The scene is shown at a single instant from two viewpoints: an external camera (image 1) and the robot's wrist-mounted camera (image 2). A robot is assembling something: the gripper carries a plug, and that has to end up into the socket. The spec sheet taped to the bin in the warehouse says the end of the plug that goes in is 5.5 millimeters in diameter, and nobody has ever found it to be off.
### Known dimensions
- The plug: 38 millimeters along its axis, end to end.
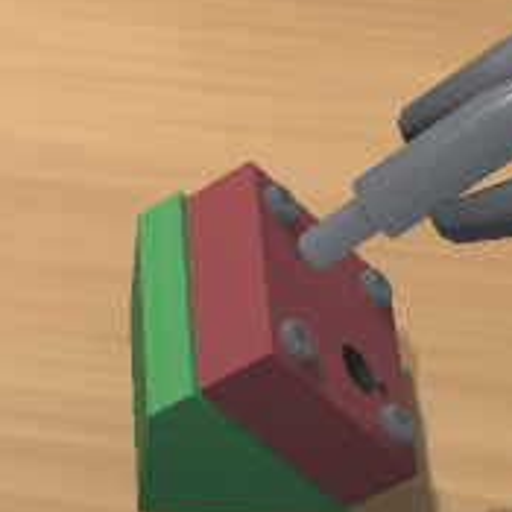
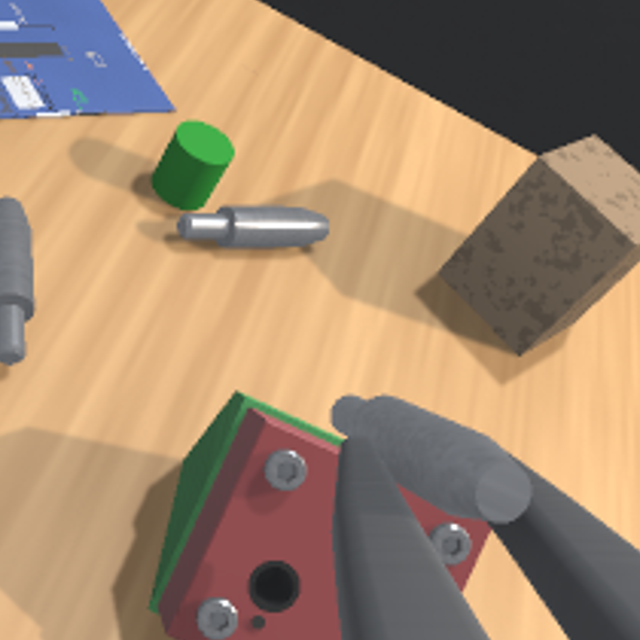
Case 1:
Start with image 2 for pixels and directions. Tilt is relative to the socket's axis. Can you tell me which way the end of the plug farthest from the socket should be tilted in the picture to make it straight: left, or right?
Left

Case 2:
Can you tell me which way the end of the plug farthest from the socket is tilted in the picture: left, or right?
Right

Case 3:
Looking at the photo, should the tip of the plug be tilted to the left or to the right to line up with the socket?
To the right.

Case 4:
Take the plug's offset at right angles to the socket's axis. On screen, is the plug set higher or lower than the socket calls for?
higher

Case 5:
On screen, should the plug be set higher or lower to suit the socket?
lower

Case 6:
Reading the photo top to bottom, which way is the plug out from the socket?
Toward the top

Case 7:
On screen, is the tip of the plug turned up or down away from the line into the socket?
up

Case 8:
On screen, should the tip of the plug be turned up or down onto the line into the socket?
down

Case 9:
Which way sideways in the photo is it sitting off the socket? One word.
right

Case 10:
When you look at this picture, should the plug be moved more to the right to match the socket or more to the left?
left
